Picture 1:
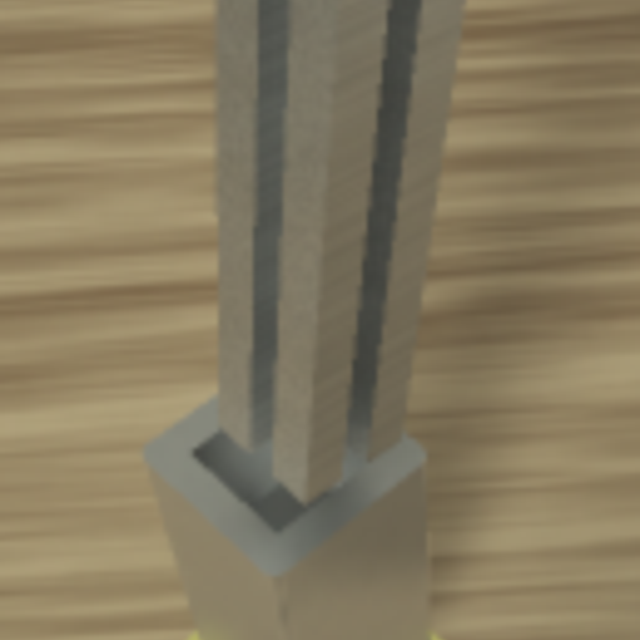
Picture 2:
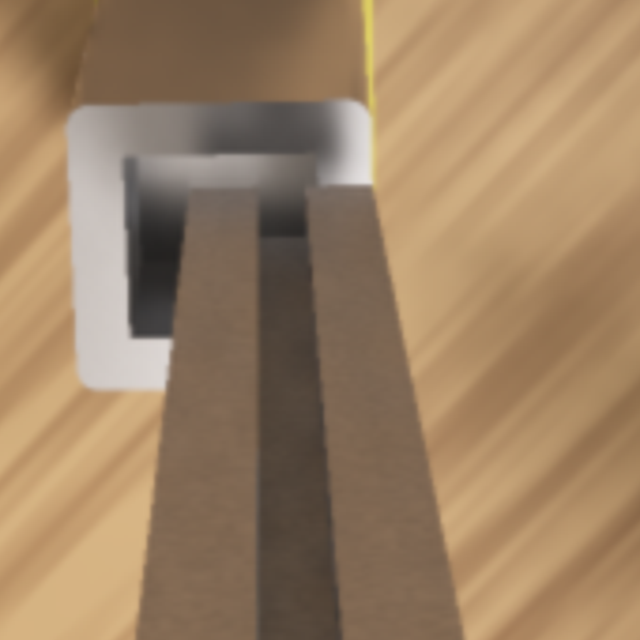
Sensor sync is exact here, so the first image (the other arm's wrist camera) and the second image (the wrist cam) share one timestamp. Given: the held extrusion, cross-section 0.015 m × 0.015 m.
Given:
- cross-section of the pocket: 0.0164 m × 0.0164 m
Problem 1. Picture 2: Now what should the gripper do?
Swing the held extrusion's rear end 8° away from the camera, pivoting on its leading end. Move the held extrusion 5.2 mm left and 0.9 mm away from the camera. Then slide it straight in.
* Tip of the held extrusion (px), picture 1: (310,433)
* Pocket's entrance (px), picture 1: (284,453)
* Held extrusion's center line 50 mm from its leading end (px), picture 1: (335,77)
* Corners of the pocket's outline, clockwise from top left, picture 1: (189,452), (290,378), (379,455), (277,534)
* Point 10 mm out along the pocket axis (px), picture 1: (276,405)
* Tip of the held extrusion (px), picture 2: (283,276)
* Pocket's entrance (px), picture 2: (222,247)
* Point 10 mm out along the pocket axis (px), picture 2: (219,286)
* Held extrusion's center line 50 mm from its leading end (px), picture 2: (288,418)
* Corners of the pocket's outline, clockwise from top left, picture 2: (122,157), (316,153), (320,335), (129,339)
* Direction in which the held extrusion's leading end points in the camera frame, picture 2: [-0.02, -0.14, 0.99]
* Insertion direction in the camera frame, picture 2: [-0.01, -0.28, 0.96]
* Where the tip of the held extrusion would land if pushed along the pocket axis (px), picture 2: (284,239)
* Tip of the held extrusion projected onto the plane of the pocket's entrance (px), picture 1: (316,476)

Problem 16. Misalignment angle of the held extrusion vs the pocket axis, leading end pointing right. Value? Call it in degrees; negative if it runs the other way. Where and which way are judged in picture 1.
-8

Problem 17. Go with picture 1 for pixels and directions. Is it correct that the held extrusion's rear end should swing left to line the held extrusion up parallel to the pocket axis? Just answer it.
Yes
